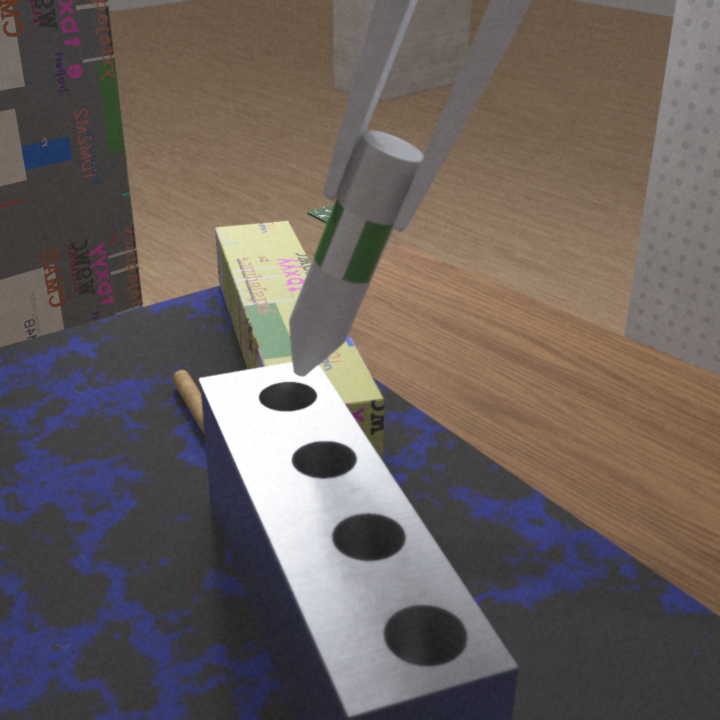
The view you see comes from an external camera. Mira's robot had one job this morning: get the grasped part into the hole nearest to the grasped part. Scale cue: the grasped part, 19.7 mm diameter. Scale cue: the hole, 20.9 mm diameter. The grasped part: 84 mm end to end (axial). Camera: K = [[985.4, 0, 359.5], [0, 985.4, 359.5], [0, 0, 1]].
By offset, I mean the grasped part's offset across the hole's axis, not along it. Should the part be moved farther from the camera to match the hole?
Yes
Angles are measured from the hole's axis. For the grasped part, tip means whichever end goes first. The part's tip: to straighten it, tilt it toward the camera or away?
Toward, by 2°.
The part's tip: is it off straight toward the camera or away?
Away, by 2°.
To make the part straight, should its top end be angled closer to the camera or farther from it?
It should be angled farther from the camera.
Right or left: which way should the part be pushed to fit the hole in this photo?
It should be pushed to the left.
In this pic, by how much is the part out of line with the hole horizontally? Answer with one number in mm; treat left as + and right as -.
-4.2 mm
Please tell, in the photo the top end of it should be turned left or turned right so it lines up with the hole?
left
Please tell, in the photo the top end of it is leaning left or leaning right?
right
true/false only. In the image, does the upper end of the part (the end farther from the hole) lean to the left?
false
